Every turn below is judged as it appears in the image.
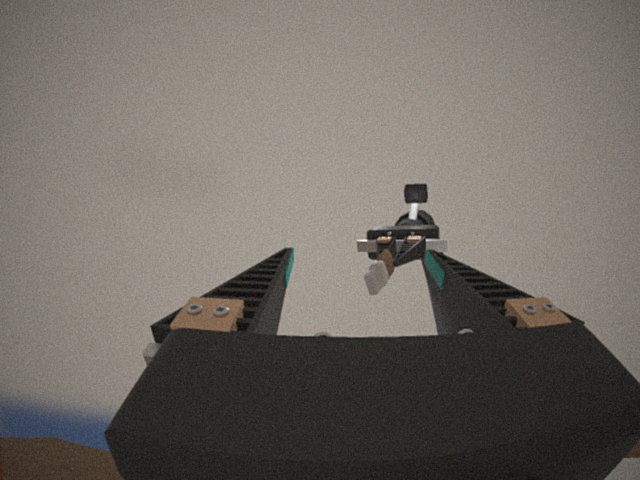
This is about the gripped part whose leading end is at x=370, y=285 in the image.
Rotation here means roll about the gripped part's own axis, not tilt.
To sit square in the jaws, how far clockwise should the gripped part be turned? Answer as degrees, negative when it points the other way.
14
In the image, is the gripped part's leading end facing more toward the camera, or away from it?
Toward
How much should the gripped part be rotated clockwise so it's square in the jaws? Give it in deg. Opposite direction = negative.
14
